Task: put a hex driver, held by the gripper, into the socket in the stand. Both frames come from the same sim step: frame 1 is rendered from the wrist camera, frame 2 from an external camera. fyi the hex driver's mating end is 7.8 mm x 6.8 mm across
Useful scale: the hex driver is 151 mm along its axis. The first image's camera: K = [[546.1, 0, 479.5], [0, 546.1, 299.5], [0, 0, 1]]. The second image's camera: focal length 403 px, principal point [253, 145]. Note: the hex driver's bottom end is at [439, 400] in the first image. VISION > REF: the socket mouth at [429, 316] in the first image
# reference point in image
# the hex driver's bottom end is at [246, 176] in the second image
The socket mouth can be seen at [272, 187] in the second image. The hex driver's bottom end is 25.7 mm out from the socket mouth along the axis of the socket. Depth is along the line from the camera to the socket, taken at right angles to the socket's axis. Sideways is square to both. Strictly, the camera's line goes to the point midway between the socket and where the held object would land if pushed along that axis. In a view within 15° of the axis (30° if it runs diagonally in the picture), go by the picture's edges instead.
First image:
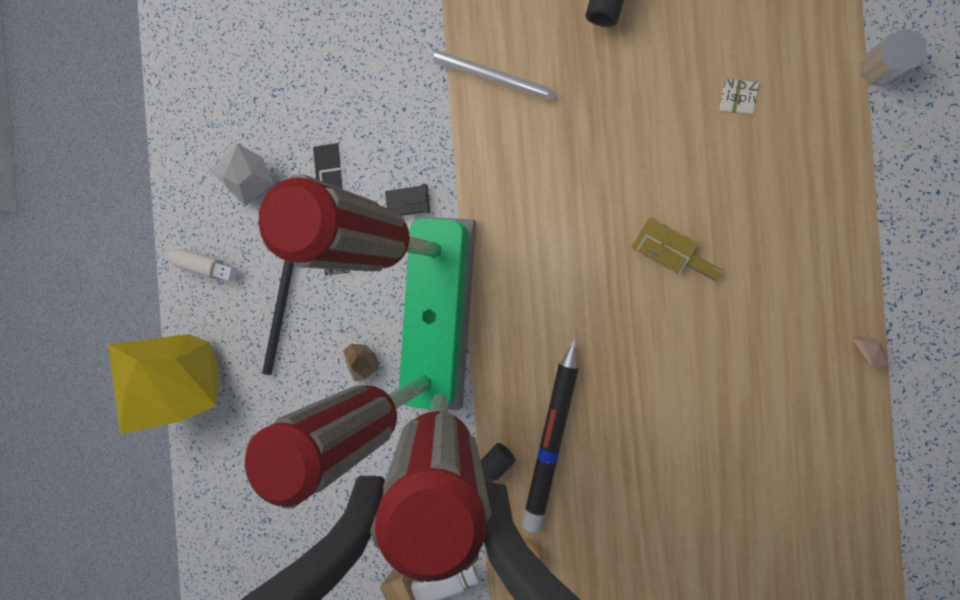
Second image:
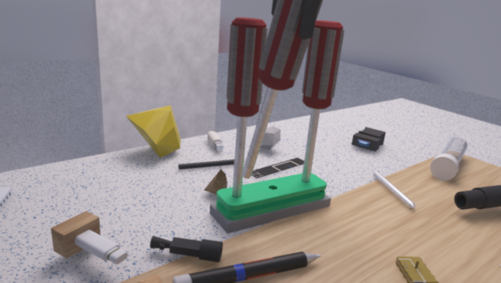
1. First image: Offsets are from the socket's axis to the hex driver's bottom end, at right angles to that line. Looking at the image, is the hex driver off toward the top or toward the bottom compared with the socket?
It's off toward the bottom of the image.
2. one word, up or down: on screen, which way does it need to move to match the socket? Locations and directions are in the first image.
up
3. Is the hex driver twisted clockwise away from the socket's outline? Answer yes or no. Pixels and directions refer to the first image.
Yes
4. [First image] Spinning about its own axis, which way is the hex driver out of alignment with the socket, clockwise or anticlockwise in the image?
It's out clockwise.
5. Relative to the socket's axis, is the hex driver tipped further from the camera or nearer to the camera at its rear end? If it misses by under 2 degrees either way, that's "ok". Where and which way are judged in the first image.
Nearer
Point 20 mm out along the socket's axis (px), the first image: [417, 319]
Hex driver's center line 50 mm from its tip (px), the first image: [438, 424]
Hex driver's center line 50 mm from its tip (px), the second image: [262, 122]
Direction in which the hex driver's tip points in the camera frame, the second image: [-0.25, 0.81, 0.54]
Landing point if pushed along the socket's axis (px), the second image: [243, 204]
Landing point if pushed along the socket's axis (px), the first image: [452, 390]
